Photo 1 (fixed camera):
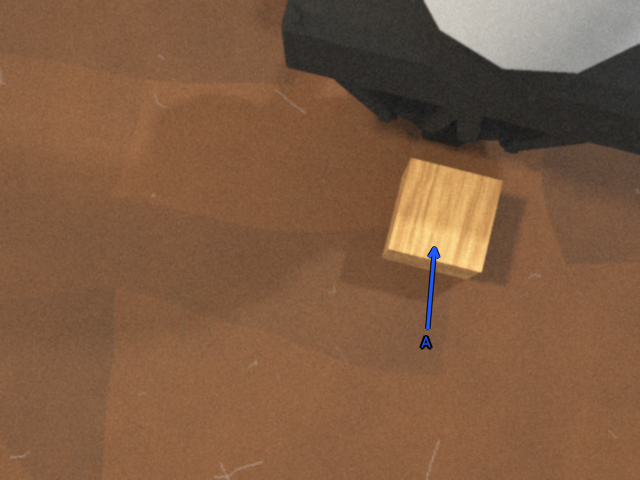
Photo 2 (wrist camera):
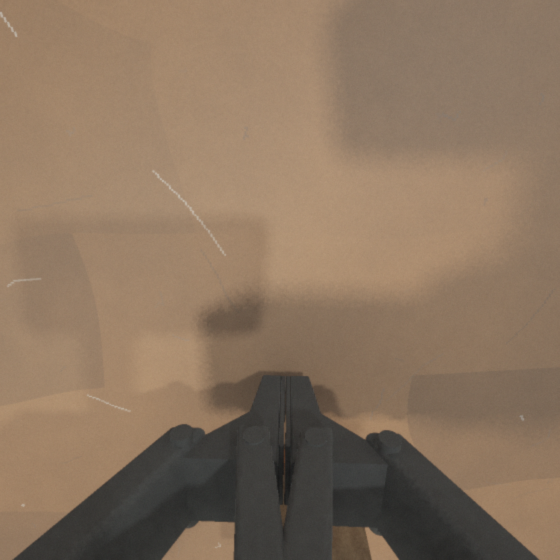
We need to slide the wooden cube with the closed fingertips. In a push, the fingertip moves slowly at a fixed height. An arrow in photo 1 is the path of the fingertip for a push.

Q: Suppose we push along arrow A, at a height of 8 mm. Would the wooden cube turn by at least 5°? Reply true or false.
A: false
